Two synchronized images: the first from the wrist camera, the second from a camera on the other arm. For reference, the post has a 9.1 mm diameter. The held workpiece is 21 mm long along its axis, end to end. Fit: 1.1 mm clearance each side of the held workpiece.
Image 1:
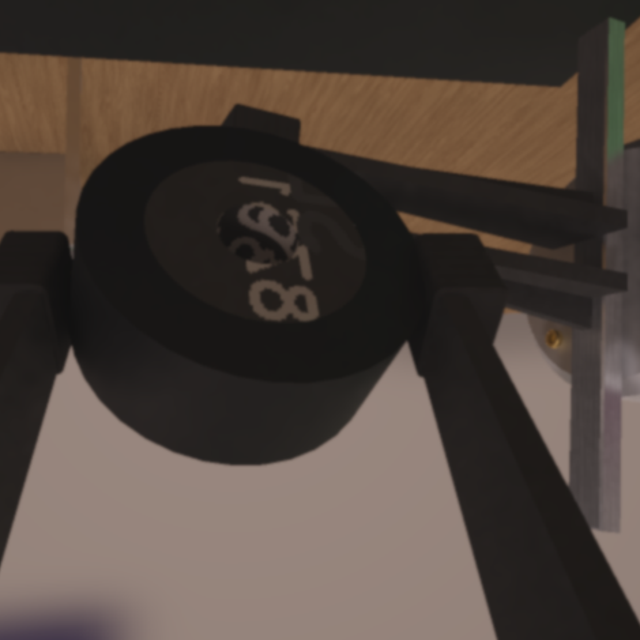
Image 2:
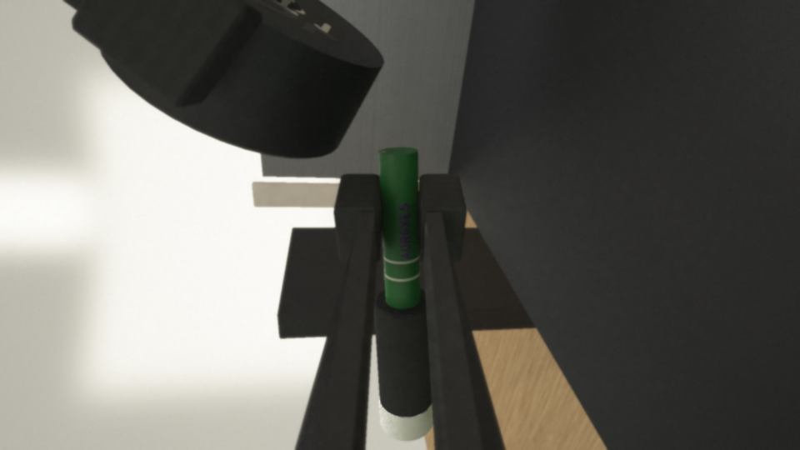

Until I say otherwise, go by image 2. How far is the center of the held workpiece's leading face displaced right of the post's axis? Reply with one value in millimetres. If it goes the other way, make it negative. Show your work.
Leading end at [237, 90], post at [398, 150]
Gap along the axis ≈ 14.1 mm
Pushed straight on, it lands at [248, 157]
Its miss has a component of 149.8 px left
Scale that way ≈ 4.49 px/mm
Offset = 149.8 / 4.49 = 33.4 mm
Answer: -33.4
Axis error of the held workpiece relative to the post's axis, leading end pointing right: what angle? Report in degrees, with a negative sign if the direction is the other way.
-30
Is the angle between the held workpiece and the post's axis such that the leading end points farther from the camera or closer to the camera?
farther
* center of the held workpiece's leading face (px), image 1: [224, 329]
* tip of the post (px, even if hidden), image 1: [235, 158]
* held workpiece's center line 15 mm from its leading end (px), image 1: [247, 263]
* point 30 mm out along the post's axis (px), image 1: [234, 79]
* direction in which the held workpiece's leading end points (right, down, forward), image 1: [-0.22, 0.63, 0.74]
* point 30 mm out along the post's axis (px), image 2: [393, 1]
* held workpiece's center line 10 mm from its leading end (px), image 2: [253, 47]
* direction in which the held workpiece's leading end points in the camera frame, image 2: [-0.52, 0.72, 0.46]
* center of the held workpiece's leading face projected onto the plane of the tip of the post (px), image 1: [226, 338]
